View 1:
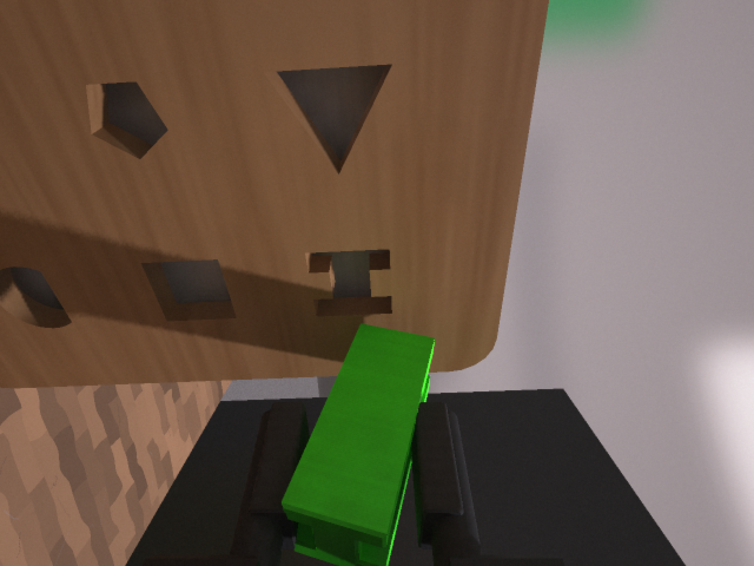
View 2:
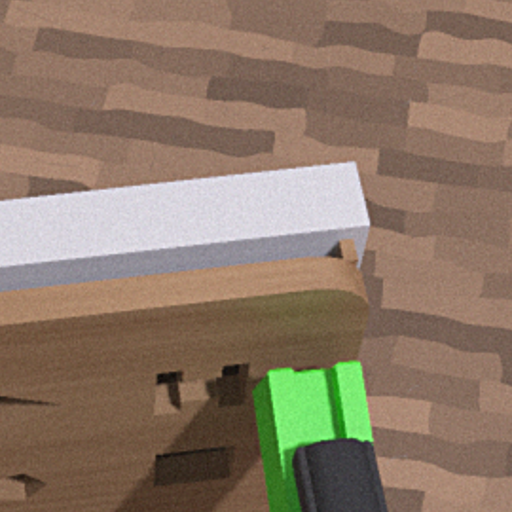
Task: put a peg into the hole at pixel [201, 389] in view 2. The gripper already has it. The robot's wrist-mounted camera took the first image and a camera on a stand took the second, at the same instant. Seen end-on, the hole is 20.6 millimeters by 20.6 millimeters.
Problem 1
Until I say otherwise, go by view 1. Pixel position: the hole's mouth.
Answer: [350, 284]

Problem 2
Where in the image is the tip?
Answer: [396, 354]

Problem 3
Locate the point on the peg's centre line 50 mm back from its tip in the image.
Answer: [335, 542]

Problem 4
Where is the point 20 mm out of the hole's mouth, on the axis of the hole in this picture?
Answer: [347, 339]

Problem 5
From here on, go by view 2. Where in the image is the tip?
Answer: [304, 374]

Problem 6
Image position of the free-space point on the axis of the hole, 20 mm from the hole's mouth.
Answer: [215, 471]

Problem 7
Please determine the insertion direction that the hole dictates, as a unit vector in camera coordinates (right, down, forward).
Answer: [-0.12, -0.87, 0.47]

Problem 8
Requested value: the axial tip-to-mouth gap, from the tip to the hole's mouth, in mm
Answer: 4.7 mm

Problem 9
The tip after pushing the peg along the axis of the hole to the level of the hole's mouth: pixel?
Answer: [300, 355]

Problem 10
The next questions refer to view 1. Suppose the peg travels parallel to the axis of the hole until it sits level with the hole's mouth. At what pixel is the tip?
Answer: [395, 342]

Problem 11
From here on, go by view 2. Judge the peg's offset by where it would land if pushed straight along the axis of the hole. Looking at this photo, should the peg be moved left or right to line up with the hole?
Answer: It should be moved left.

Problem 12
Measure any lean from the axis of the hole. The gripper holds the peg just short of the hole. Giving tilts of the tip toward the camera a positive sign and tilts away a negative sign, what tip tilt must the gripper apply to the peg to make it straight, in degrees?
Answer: -16°

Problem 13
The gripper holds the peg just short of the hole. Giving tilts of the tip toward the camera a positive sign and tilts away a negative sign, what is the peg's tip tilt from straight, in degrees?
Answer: +16°

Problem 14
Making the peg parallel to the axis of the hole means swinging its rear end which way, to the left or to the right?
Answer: right

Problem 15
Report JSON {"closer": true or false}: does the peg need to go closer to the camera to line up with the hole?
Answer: {"closer": false}

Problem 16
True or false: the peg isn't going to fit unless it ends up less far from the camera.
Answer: False

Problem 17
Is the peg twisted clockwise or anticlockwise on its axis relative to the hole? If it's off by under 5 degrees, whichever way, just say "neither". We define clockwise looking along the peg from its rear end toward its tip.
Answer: neither
